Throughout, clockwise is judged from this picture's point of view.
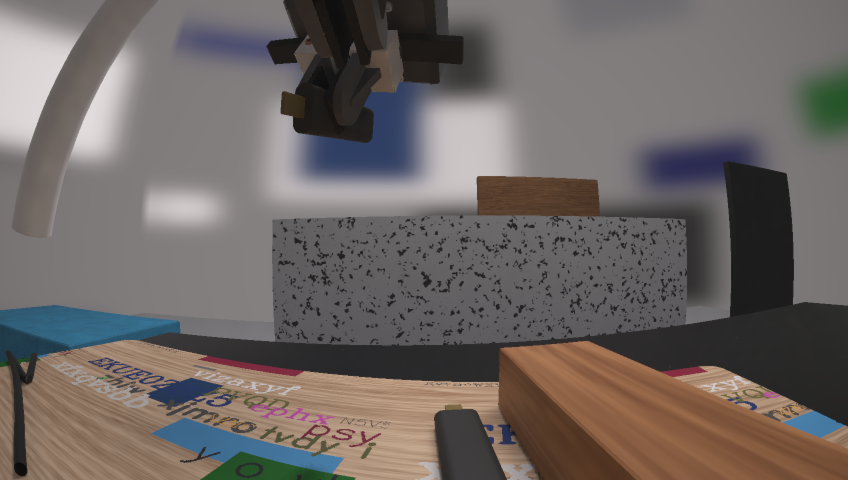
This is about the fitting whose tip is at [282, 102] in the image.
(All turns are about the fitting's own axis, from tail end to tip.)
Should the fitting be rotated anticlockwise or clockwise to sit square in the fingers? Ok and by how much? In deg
3.0 degrees clockwise
